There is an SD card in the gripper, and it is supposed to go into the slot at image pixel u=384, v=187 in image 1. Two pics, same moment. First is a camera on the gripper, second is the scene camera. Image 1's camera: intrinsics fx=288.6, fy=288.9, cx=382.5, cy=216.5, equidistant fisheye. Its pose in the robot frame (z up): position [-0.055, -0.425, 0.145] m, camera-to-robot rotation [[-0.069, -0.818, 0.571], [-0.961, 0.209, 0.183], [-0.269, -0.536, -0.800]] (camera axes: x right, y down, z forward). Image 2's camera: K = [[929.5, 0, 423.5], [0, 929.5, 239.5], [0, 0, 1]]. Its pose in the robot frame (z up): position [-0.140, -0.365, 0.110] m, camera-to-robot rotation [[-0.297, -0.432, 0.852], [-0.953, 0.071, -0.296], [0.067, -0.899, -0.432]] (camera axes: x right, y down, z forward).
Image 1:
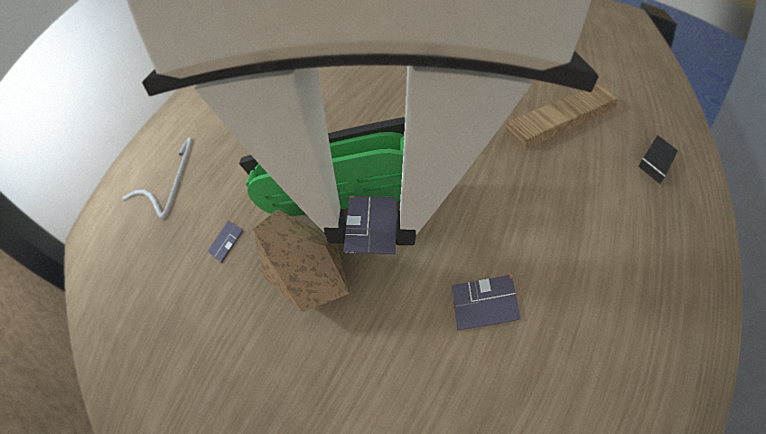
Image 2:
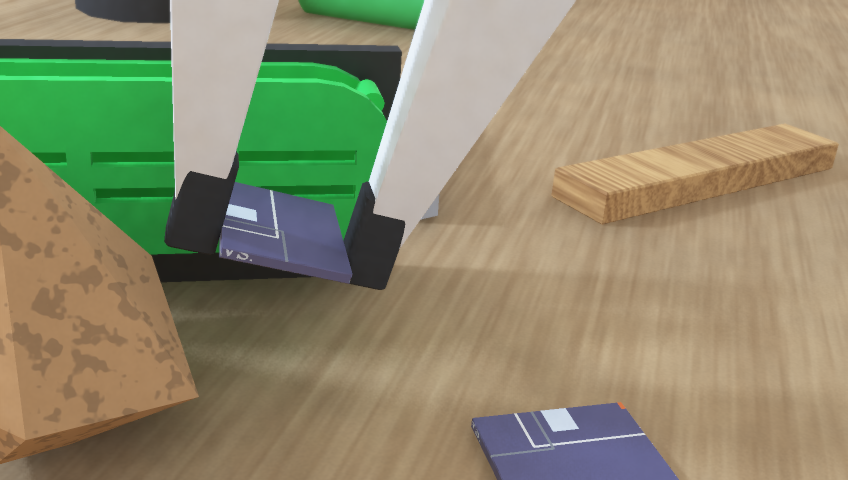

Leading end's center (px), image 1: (372, 197)
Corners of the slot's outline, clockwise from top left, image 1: (361, 188), (406, 181), (407, 185), (363, 192)
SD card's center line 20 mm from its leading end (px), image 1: (370, 230)
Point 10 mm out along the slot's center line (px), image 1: (383, 202)
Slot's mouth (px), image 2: (298, 192)
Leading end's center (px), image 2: (277, 196)
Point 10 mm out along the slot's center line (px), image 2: (301, 211)
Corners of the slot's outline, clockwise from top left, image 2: (239, 186), (355, 184), (354, 198), (239, 200)
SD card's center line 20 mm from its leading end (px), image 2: (283, 237)
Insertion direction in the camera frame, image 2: [-0.20, -0.44, 0.88]
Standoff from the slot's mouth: 8.3 mm
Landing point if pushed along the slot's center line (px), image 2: (274, 181)
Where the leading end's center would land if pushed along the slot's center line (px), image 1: (373, 185)
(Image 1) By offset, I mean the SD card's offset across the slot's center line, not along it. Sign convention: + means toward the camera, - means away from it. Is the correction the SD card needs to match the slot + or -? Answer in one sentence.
The correction is -.
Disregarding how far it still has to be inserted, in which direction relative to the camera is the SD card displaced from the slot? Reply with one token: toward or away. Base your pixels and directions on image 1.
toward
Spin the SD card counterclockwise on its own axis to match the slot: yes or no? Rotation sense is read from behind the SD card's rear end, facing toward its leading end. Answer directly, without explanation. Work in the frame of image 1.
Yes
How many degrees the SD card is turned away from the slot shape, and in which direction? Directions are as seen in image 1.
15° clockwise
